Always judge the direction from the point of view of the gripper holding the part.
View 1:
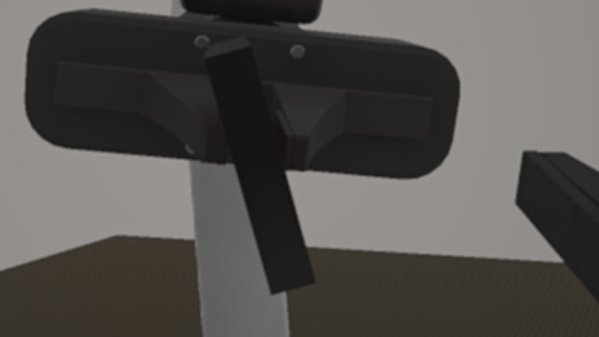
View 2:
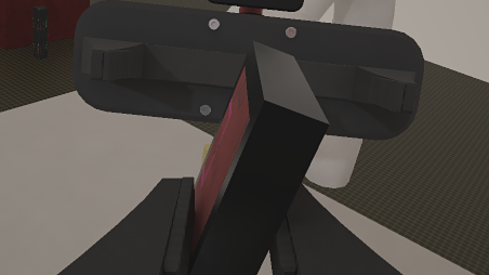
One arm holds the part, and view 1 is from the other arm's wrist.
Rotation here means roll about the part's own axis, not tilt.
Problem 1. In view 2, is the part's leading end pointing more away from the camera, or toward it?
Away
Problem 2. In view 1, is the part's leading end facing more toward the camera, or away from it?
Toward
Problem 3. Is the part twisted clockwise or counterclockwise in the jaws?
Clockwise
